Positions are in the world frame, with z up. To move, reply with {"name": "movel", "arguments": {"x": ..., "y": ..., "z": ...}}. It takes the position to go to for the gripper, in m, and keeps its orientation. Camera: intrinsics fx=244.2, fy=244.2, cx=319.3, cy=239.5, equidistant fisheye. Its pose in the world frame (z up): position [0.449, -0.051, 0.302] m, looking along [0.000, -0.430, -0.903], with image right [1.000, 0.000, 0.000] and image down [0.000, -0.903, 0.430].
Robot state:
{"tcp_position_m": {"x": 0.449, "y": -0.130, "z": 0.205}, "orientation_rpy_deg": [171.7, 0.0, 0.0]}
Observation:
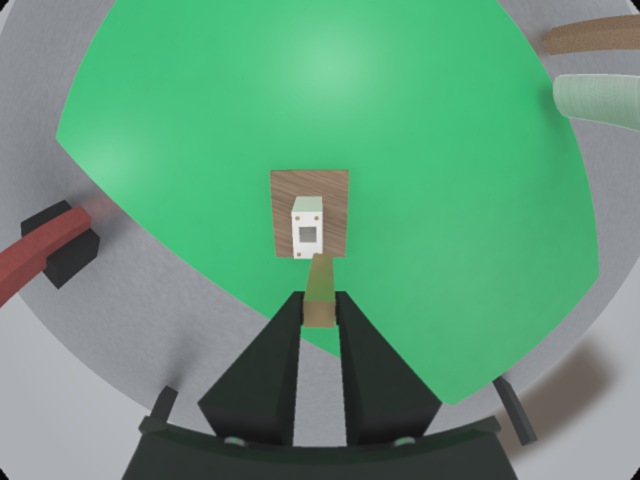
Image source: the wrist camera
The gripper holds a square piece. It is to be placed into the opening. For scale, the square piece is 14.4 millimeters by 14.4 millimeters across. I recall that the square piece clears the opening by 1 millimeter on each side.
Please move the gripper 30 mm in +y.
{"name": "movel", "arguments": {"x": 0.449, "y": -0.100, "z": 0.205}}
